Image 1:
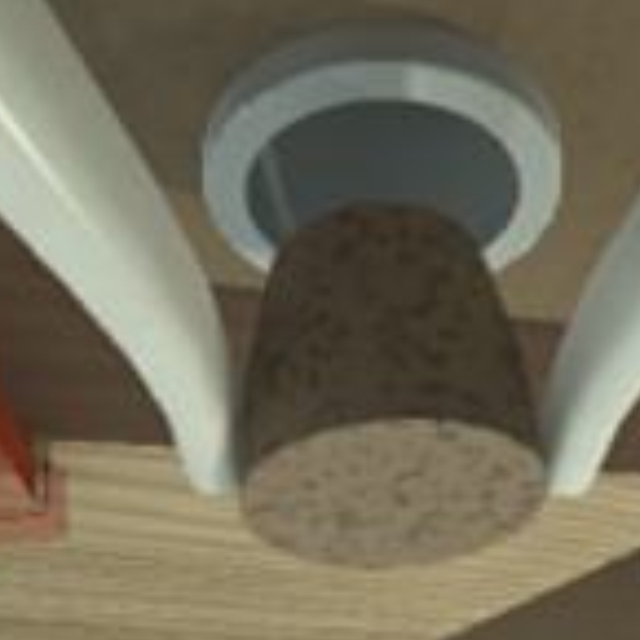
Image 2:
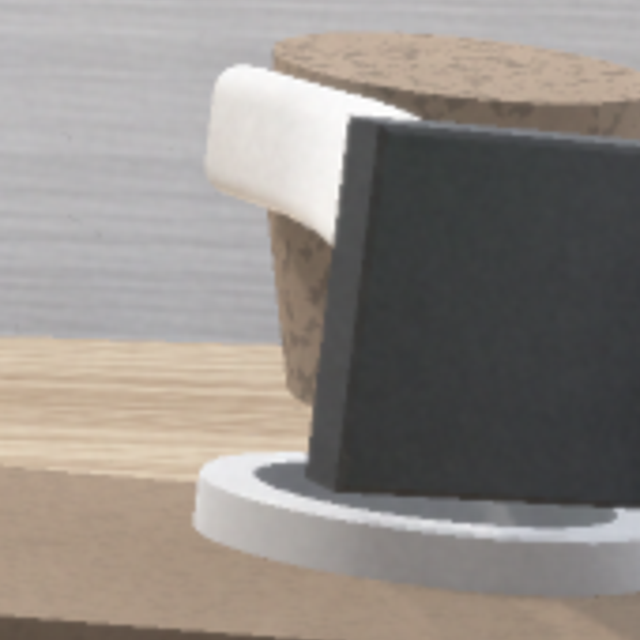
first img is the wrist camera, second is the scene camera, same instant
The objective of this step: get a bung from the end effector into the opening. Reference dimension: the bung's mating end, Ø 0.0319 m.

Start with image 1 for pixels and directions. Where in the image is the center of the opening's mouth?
x=382, y=200
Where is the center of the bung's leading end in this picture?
x=376, y=280
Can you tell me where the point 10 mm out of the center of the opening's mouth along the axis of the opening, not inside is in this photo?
x=382, y=275
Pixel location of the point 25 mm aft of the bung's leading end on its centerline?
x=390, y=465
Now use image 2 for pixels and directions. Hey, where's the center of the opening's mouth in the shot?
x=435, y=493
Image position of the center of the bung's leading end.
x=432, y=399
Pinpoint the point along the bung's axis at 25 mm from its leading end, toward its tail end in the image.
x=461, y=120
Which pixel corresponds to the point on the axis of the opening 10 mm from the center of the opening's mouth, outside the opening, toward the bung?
x=449, y=380
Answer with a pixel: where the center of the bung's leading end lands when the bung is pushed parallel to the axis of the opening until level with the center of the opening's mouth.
x=422, y=485
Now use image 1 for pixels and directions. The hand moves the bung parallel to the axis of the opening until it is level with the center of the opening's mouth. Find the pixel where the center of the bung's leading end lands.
x=376, y=224
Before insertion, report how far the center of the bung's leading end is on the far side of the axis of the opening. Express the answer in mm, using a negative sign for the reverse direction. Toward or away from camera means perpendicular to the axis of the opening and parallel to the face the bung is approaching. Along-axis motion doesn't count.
4.4
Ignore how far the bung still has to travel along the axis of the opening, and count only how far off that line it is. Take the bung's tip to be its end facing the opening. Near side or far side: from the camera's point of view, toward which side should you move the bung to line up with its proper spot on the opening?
Near side
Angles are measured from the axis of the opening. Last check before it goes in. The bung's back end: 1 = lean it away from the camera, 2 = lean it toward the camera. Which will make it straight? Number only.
1
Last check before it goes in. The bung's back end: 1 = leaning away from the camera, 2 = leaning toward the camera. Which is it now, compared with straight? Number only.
2
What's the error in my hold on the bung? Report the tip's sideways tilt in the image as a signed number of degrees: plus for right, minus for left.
-3°
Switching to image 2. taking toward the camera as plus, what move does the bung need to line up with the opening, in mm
+4.3 mm
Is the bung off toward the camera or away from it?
away
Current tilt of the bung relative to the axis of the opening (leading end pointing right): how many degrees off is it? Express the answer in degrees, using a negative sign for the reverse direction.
1
